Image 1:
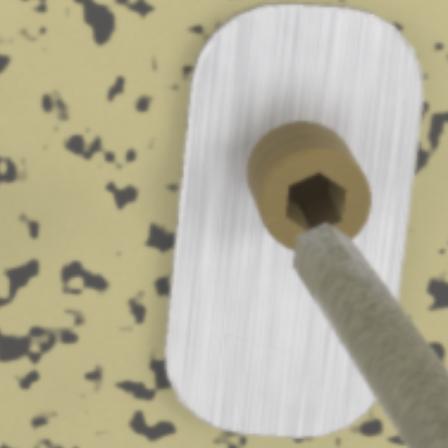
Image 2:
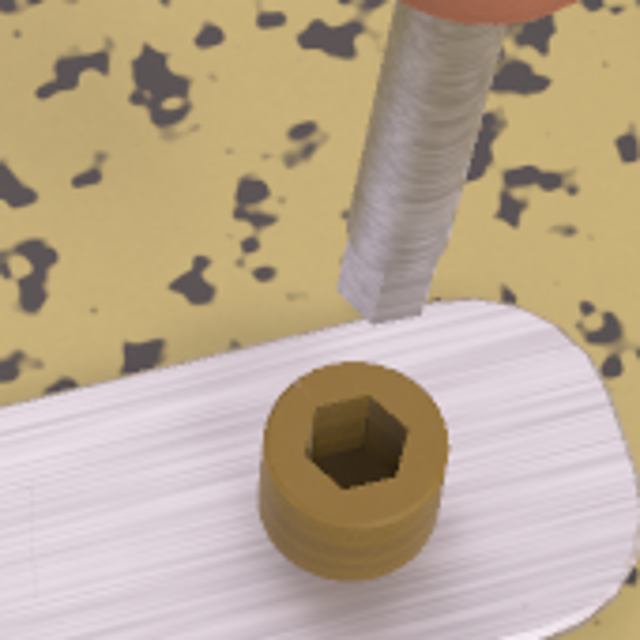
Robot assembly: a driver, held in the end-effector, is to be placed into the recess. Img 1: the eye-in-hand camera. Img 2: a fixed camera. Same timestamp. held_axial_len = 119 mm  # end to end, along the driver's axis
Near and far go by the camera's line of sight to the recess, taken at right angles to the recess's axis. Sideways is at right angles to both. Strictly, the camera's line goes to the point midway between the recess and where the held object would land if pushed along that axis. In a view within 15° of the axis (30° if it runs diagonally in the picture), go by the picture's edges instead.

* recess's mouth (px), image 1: [315, 203]
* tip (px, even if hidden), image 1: [320, 250]
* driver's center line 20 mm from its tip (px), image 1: [378, 335]
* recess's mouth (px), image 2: [356, 442]
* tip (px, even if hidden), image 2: [385, 282]
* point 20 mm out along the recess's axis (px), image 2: [373, 319]
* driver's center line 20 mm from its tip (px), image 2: [412, 169]
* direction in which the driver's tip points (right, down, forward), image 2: [-0.01, 0.27, 0.96]
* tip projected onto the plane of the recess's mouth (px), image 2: [368, 397]
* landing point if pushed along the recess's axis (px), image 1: [290, 186]
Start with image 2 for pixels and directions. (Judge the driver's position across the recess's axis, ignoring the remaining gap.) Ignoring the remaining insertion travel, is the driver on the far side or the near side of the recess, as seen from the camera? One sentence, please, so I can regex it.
It is on the far side.
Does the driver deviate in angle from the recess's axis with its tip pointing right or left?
left
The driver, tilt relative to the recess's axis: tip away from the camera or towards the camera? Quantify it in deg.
5° away
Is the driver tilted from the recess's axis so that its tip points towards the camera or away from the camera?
away
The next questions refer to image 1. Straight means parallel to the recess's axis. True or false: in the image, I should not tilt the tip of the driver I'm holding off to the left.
True
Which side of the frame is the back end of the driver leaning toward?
Right
